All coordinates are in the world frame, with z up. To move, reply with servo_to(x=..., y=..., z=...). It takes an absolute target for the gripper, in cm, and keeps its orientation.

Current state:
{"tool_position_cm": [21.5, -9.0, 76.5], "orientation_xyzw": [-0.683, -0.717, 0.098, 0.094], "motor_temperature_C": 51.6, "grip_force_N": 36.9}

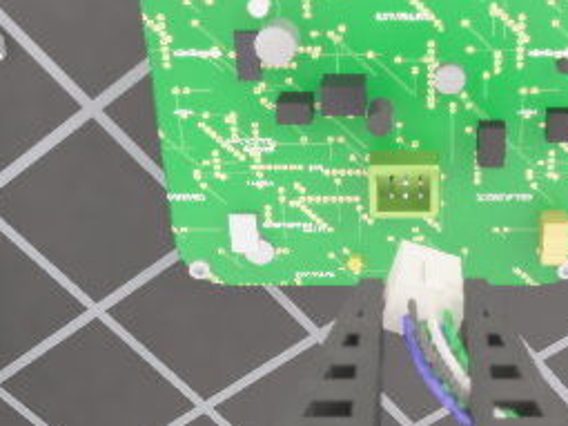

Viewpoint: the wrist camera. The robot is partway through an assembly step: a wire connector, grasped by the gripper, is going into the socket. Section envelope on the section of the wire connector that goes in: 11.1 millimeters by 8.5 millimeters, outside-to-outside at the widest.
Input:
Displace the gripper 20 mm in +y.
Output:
servo_to(x=21.5, y=-7.0, z=76.5)

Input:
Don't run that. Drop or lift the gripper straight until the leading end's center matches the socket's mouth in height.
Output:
servo_to(x=21.5, y=-9.0, z=74.5)
